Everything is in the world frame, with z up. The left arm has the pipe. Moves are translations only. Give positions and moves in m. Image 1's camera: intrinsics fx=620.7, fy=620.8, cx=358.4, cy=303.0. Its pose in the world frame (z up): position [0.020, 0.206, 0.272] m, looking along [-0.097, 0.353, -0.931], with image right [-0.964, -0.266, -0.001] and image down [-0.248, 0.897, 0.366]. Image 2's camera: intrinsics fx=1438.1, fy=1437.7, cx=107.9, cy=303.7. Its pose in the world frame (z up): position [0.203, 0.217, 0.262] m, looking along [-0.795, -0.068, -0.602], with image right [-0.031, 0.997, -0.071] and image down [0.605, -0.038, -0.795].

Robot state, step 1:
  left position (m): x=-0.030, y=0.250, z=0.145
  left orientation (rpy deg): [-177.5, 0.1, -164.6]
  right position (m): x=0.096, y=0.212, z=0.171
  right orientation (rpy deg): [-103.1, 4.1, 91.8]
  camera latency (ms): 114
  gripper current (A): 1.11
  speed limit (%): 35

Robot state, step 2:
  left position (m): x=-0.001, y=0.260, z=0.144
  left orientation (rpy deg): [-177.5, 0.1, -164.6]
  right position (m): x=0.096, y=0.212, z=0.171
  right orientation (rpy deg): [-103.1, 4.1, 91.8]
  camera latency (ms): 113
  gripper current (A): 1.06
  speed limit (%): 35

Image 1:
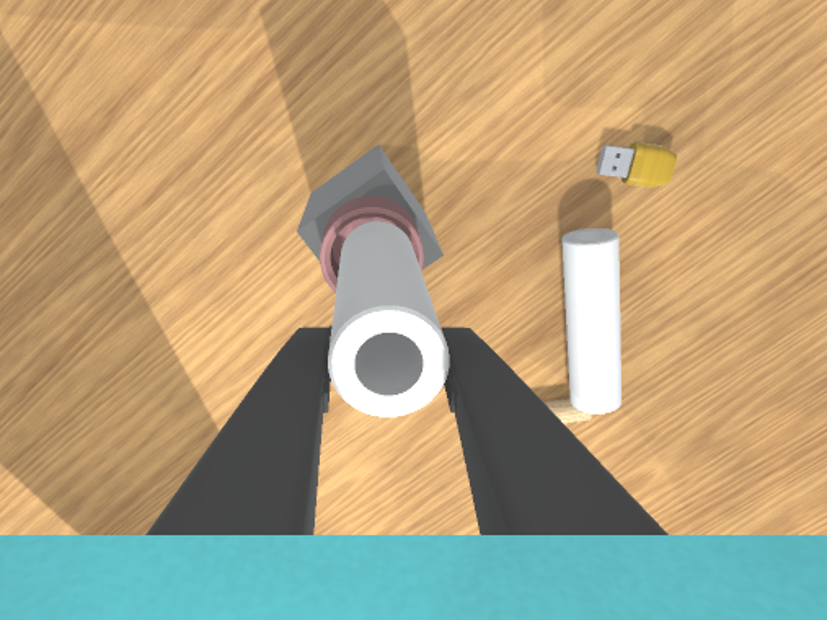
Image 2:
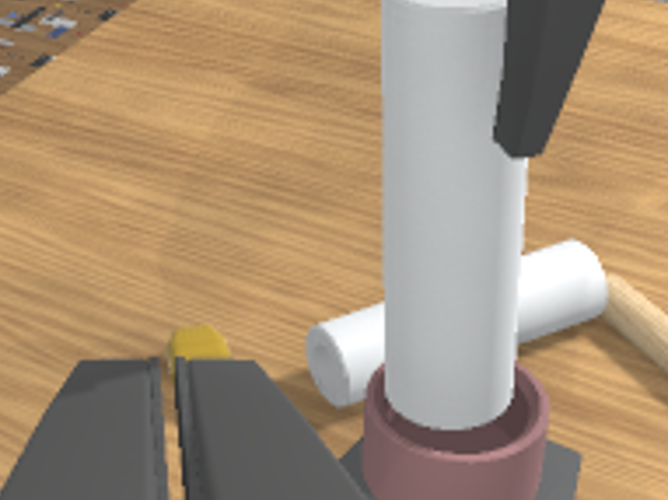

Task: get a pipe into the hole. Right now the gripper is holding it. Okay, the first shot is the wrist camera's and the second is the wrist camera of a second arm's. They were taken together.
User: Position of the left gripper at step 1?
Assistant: x=-0.030, y=0.250, z=0.145
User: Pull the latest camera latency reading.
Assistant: 113 ms
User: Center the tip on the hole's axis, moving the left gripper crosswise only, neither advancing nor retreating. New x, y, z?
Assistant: x=0.000, y=0.261, z=0.144
